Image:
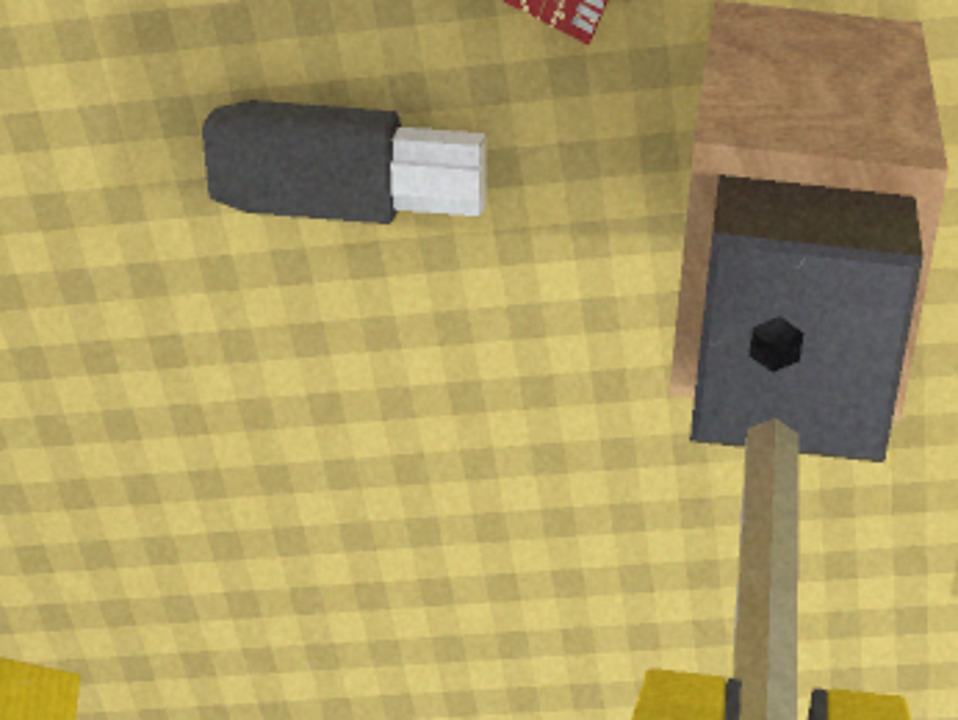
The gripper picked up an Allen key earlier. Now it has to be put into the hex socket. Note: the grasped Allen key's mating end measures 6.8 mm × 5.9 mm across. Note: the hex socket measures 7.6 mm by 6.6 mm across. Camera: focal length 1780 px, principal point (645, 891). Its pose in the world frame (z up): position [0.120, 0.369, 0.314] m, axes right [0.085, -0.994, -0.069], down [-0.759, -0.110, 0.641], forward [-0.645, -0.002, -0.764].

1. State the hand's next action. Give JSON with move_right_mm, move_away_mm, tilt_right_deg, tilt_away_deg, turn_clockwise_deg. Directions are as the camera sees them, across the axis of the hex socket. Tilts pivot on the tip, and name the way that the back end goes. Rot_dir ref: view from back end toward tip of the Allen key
{"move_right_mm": 0.2, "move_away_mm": -0.2, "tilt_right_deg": 0, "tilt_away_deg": 0, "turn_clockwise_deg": 0}
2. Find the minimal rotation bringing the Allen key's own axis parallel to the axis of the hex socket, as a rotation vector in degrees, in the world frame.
[0, 0, 0]
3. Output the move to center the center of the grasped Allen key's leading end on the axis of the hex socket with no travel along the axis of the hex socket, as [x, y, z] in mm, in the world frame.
[0.2, -0.1, 0.0]
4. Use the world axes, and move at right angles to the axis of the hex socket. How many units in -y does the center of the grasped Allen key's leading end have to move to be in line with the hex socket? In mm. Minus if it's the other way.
0.1
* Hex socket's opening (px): (776, 344)
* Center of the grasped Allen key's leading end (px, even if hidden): (771, 443)
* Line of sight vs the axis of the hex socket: 23°
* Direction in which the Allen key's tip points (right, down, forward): [0.07, -0.64, 0.76]
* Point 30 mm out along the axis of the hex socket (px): (772, 451)
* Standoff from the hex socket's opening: 27.6 mm
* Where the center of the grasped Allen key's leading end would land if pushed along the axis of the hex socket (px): (774, 346)
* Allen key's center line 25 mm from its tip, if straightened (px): (768, 550)
